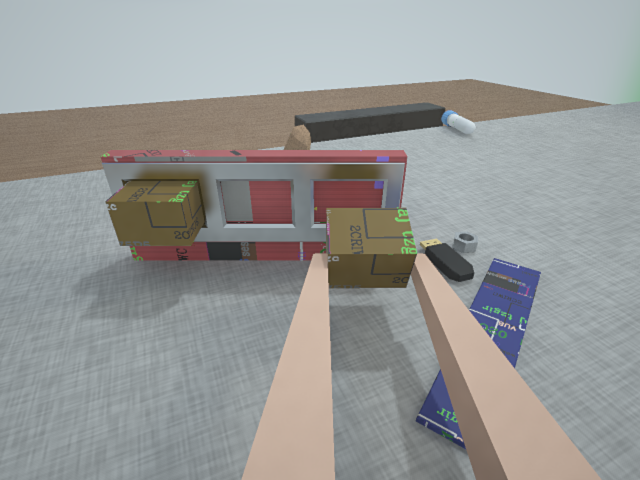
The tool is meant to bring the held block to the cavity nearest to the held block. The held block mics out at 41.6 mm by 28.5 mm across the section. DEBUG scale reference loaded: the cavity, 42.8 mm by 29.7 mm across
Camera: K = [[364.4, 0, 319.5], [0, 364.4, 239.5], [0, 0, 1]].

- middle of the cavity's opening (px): x=347, y=204
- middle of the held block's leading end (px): x=363, y=226
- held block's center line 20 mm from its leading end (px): x=367, y=254
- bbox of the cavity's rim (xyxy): [313, 182, 384, 225]
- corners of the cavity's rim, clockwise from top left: x=313, y=182, x=384, y=182, x=380, y=225, x=313, y=225
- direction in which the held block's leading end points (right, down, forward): [-0.01, -0.75, 0.66]
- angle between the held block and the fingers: 17°
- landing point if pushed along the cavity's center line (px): x=358, y=202
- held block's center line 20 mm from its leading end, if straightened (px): x=368, y=246
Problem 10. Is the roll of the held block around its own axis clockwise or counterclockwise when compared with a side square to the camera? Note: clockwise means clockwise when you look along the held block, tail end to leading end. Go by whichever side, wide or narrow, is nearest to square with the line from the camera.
clockwise
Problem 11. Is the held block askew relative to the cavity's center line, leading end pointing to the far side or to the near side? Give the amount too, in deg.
17° to the near side
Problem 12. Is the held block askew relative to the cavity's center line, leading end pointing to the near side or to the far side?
near side
